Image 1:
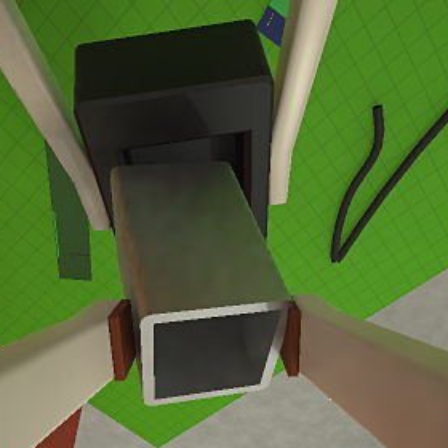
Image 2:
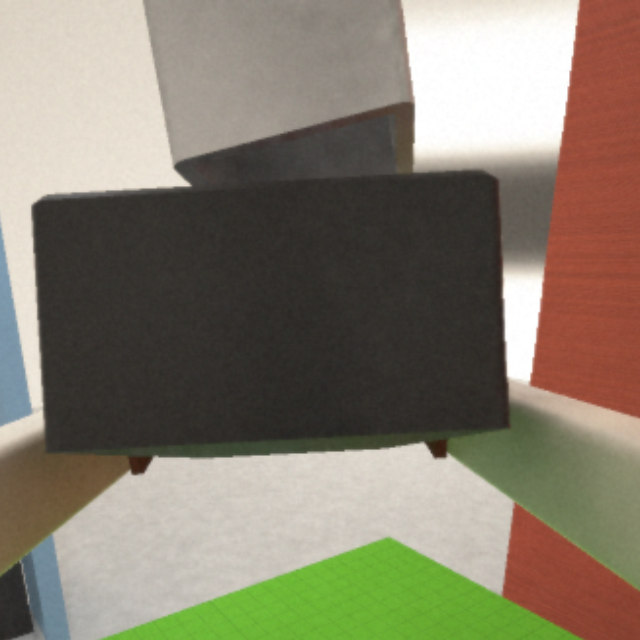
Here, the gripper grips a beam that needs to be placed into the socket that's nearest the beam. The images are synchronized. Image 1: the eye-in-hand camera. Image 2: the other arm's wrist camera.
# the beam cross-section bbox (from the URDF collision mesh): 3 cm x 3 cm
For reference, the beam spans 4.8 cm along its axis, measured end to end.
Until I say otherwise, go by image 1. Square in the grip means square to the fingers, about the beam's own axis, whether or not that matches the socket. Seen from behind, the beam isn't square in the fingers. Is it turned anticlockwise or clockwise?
clockwise
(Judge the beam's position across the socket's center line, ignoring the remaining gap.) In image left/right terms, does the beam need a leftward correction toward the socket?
No
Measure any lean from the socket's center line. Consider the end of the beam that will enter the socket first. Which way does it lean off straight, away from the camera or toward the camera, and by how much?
Away from the camera, 6°
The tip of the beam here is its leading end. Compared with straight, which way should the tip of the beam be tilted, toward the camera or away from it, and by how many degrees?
Toward the camera, 6°
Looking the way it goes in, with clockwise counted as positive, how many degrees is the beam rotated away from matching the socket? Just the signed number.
+10
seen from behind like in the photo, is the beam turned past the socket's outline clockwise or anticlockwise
clockwise
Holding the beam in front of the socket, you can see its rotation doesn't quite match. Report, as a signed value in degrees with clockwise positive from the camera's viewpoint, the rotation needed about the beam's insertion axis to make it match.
-10 degrees
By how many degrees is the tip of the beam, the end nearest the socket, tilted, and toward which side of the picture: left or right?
6° to the left
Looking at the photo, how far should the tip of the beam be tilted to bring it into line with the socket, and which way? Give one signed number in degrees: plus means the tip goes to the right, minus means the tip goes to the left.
6°
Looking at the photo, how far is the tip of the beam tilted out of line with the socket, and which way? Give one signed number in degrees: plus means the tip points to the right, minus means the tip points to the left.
-6°
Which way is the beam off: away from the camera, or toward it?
toward
